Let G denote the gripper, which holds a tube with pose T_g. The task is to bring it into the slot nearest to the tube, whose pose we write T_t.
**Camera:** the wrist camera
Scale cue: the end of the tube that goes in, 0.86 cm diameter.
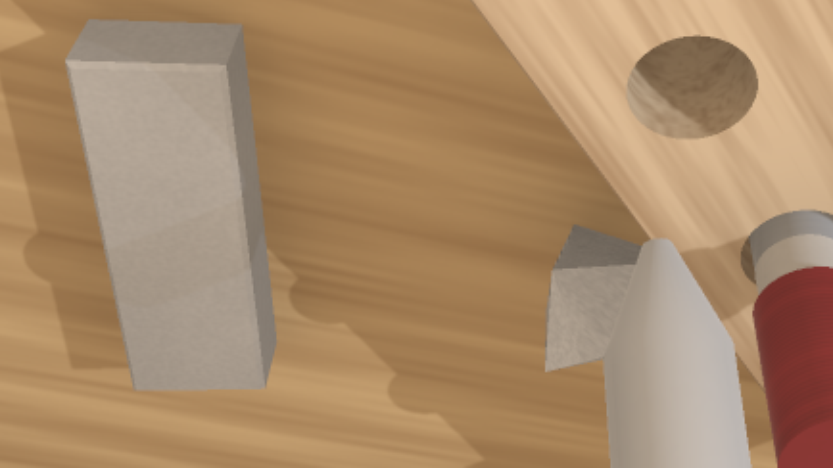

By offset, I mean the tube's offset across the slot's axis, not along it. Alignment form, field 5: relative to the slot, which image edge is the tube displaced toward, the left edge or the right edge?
Left edge
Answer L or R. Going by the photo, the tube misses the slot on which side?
L
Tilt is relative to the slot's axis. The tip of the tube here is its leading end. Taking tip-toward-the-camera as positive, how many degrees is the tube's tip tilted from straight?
16.9 degrees
